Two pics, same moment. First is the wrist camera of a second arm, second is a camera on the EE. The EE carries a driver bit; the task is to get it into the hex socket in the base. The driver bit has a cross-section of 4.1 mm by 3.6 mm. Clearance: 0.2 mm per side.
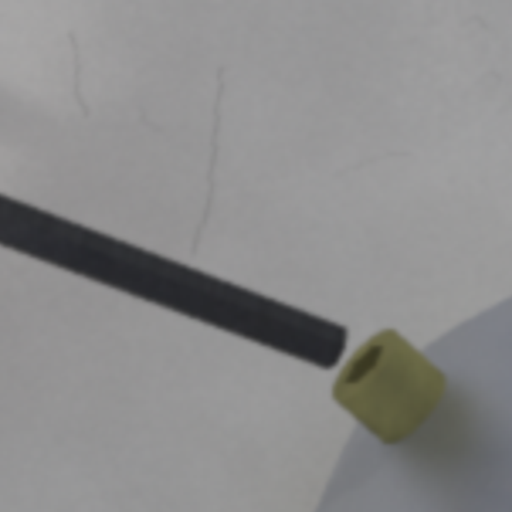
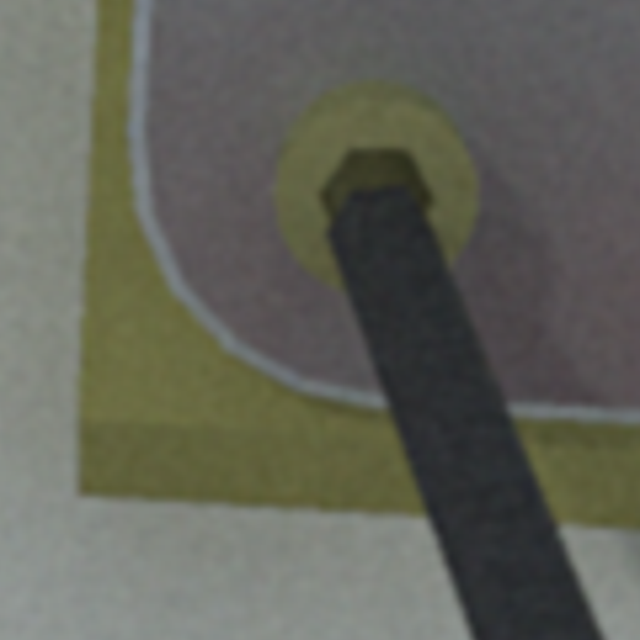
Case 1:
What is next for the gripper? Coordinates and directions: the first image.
Swing the driver bit's back end 20° toward the top of the picture and 6° to the near side, pivoting on its tip. Twist it 6° clockwise, as seen from its back end. Then push it straight in.
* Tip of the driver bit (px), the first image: (339, 349)
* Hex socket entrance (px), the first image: (364, 364)
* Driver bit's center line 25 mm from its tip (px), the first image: (62, 243)
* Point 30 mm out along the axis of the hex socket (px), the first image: (103, 133)
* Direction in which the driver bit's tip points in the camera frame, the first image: [0.90, 0.35, 0.25]
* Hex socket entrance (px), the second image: (376, 198)
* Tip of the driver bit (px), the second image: (376, 224)
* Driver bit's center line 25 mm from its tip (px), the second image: (517, 587)
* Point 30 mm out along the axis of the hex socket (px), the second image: (398, 355)
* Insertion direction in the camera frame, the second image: [0.09, -0.27, 0.96]
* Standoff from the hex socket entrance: 2 mm
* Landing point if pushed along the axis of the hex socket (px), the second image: (375, 214)
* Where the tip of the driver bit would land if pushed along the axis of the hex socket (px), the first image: (359, 367)
